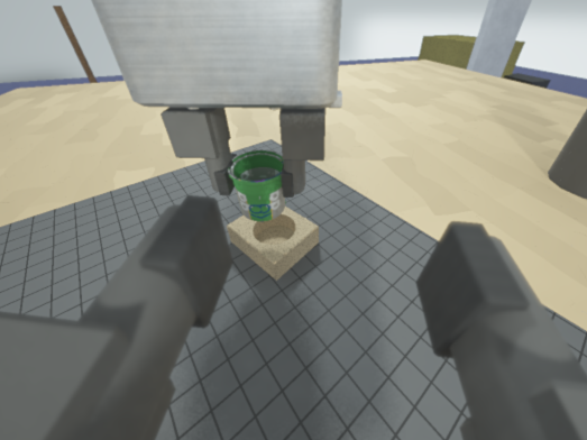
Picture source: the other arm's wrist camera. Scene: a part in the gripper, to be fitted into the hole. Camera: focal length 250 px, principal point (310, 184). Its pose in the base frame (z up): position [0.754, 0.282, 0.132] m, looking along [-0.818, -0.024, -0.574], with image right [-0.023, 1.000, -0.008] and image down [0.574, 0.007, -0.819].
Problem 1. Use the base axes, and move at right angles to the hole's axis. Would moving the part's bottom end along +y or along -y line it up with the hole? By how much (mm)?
+y, 4.2 mm
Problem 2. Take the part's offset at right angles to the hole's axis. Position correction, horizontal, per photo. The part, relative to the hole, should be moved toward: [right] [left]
Right
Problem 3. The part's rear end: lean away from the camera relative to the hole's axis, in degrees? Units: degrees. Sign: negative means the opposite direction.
-4
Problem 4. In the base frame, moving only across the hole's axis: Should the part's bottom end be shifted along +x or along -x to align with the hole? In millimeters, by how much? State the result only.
-x, 4.6 mm
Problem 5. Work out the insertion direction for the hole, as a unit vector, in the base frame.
[0.00, 0.00, -1.00]
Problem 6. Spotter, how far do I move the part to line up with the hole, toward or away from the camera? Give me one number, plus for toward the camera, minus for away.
-3.4 mm
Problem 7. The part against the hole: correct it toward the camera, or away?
away
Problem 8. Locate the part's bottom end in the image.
(263, 205)
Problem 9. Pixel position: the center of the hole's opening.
(274, 228)
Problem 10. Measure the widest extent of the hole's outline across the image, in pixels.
43 px
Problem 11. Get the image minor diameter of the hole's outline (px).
30 px
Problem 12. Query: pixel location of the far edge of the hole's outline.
(272, 214)
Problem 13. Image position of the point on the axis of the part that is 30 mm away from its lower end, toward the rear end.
(257, 167)
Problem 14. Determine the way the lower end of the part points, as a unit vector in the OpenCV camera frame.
[-0.01, 0.78, 0.62]
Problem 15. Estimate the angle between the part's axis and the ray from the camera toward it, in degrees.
47 degrees
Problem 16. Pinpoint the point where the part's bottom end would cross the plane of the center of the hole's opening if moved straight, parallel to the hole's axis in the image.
(267, 232)
